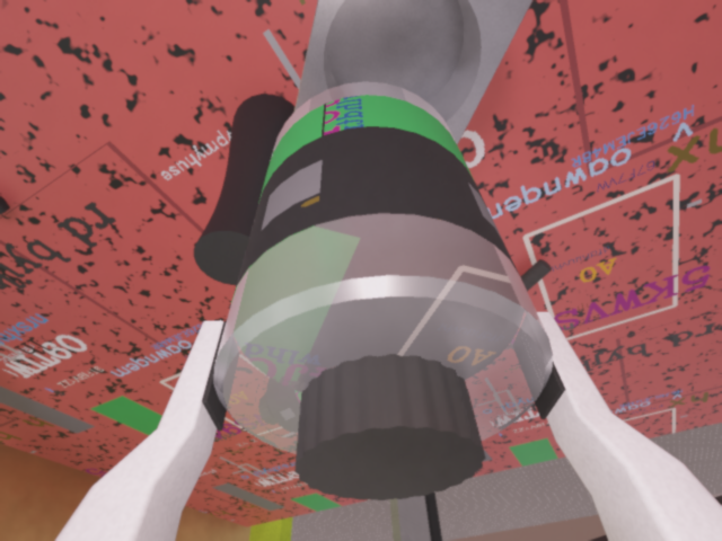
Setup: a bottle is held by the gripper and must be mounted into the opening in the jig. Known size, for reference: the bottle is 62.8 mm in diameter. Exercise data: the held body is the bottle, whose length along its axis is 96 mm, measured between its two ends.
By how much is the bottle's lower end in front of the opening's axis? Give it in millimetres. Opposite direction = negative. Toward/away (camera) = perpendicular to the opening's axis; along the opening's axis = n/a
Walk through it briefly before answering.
Leading end at (364, 176), opening at (402, 65)
Gap along the axis ≈ 54.0 mm
Pushed straight in, it lands at (359, 114)
Its miss has a component of 35.8 px away from the viewer
Scale that way ≈ 2.4 px/mm
Offset = 35.8 / 2.4 = 14.9 mm
=> -14.9

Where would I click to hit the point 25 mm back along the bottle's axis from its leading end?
(368, 218)

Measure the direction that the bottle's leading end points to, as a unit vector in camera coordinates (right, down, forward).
[-0.04, -0.68, 0.73]
